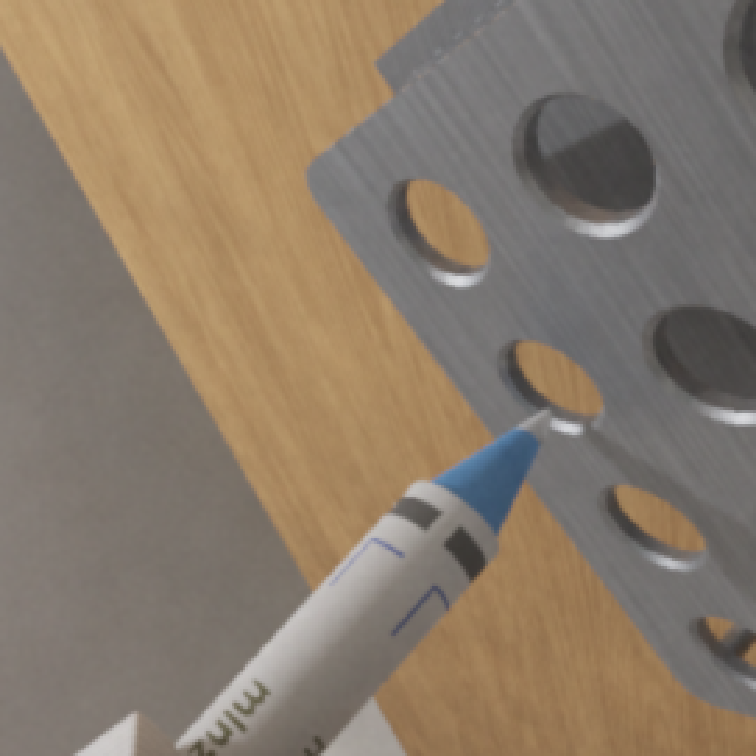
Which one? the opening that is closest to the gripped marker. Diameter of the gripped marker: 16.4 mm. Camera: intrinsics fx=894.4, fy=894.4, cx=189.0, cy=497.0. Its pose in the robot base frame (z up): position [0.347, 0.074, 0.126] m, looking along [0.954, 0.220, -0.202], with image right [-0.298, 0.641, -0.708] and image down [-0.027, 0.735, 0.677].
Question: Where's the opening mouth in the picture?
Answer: (548, 388)
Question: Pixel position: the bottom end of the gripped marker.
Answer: (549, 413)
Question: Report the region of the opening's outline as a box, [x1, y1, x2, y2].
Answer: [502, 345, 598, 429]
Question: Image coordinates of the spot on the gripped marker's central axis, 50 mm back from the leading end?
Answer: (342, 644)
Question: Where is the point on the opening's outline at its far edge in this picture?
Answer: (528, 409)
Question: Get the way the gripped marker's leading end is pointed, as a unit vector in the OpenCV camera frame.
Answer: [0.69, -0.71, 0.16]
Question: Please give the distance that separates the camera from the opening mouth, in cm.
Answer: 15.2 cm
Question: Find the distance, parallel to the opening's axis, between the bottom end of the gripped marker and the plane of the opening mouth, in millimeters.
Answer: 1.5 mm
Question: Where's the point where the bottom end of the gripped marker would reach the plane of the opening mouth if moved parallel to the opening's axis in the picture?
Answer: (555, 407)
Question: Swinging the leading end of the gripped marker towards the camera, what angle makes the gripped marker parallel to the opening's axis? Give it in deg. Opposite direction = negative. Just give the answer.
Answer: -2.9
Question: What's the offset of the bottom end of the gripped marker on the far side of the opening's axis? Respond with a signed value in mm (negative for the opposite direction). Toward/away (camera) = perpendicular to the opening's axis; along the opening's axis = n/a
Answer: +2.9
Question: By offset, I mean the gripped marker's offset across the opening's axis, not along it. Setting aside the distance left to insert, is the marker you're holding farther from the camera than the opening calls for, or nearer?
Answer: Farther
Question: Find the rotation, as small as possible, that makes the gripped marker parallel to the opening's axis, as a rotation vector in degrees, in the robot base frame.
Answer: [3, -2, 0]
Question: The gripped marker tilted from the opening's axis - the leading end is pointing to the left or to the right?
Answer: left
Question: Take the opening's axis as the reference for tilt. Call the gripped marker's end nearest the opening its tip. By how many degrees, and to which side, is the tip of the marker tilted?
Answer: 1.6° to the left
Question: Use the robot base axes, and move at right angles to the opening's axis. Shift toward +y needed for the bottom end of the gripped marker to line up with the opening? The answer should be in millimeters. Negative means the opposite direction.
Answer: -3.8
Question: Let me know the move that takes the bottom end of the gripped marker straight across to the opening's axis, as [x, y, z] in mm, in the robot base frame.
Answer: [-1.4, -3.8, 0.0]
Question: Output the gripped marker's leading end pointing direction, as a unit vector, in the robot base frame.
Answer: [-0.03, -0.05, -1.00]
